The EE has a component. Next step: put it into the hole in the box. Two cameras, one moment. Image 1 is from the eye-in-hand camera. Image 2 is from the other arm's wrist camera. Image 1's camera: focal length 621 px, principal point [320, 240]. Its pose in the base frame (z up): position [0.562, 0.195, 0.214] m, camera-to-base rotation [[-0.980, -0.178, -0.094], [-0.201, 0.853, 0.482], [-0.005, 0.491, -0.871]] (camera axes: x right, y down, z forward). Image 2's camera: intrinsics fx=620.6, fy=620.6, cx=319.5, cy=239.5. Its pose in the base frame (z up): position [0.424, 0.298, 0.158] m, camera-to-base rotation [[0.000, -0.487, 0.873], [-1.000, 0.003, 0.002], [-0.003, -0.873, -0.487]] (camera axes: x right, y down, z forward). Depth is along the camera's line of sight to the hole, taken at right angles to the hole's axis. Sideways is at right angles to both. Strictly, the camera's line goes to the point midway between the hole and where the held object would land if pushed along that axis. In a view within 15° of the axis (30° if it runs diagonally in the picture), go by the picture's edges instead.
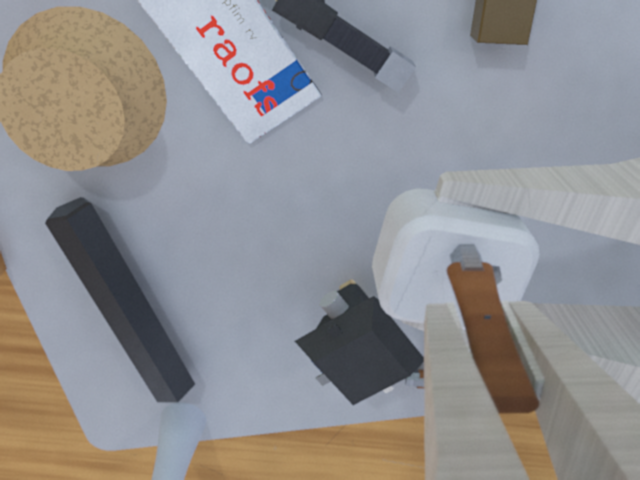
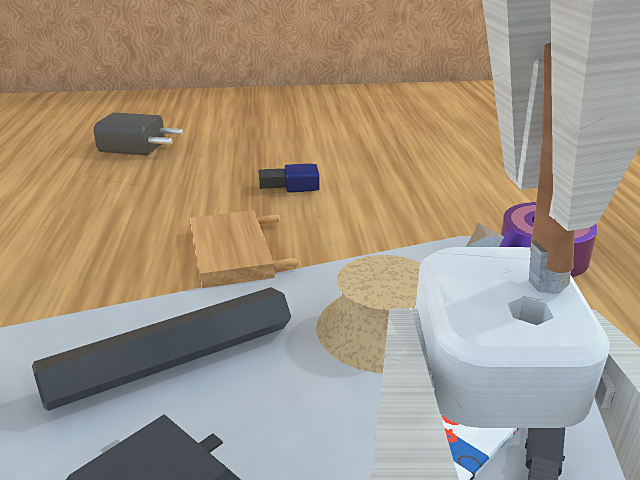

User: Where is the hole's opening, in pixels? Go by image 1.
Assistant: [486, 277]

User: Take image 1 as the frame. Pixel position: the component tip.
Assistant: [464, 254]

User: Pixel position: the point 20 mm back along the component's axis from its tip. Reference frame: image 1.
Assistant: [483, 316]

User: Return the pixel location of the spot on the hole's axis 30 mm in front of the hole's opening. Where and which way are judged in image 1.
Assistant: [530, 366]

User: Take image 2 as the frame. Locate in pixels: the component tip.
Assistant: [548, 283]

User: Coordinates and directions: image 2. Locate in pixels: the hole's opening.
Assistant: [530, 310]

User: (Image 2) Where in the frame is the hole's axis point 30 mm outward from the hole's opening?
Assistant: [567, 146]

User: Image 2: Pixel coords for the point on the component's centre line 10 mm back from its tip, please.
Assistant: [553, 235]

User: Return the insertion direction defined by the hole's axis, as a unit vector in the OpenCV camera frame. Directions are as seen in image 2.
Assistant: [0.00, 0.85, 0.53]

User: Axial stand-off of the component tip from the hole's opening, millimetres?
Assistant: 0.5 mm

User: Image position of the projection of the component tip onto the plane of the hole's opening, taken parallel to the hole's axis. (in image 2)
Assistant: [548, 286]

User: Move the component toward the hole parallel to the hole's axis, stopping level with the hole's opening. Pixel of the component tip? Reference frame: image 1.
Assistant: [464, 253]

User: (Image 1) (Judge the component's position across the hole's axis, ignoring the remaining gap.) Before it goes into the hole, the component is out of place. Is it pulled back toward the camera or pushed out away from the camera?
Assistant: Pulled back

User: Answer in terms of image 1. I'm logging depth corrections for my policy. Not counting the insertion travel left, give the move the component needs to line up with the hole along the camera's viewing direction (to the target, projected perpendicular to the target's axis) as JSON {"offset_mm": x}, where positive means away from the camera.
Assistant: {"offset_mm": 8.5}

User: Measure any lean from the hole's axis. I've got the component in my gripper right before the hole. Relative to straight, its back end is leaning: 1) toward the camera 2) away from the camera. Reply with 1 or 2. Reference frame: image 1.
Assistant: 2

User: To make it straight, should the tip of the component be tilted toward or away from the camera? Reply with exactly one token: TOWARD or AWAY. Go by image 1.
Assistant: AWAY

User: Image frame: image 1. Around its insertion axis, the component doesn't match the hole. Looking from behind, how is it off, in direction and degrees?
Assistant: Counter-clockwise by 12°

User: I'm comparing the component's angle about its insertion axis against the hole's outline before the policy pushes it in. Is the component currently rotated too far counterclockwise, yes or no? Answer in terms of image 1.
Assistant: Yes.

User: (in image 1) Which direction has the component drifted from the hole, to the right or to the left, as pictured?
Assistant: It has drifted to the left.

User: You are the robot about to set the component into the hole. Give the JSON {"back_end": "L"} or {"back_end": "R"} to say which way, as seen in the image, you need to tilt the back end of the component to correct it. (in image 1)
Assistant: {"back_end": "R"}

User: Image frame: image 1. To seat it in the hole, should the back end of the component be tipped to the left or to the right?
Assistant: right
